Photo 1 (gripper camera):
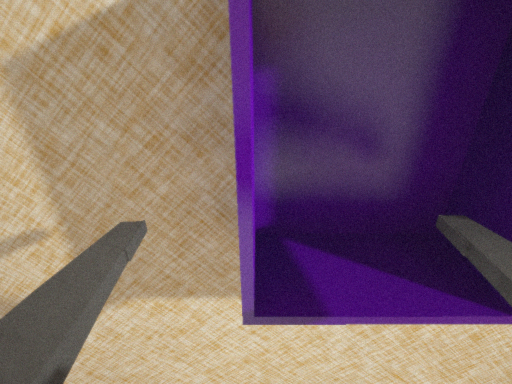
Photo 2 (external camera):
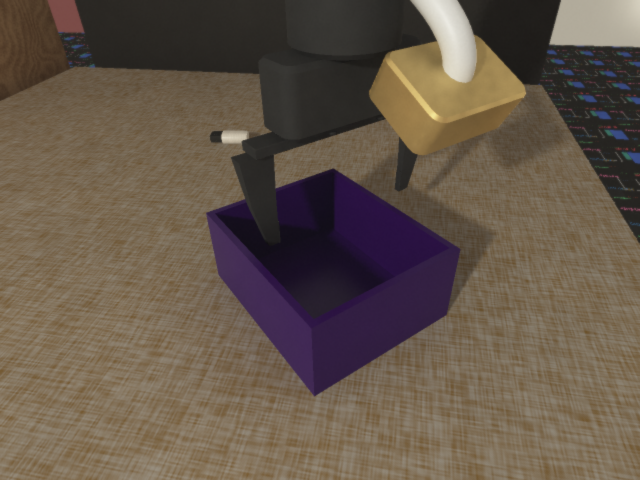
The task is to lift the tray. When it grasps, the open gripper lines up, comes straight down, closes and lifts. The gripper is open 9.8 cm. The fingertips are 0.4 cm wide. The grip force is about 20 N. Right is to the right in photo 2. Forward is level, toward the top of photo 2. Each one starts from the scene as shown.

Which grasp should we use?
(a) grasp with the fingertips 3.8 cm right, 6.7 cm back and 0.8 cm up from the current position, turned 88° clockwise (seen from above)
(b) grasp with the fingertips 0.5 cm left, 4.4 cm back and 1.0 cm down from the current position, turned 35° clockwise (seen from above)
(a)

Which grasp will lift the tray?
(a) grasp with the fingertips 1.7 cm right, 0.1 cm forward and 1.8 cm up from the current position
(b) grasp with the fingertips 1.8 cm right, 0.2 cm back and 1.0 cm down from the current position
(b)

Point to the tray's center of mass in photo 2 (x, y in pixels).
(325, 271)

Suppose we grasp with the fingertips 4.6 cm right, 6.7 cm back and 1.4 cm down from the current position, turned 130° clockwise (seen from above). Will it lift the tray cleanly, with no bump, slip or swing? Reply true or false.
false

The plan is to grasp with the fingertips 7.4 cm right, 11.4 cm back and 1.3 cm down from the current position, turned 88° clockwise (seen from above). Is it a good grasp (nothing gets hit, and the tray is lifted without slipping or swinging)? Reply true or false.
false

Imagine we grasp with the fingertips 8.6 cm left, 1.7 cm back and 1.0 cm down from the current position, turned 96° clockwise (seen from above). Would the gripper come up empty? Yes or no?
Yes

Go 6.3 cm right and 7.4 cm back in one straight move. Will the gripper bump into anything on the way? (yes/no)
yes

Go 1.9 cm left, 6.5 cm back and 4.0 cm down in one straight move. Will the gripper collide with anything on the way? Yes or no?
Yes
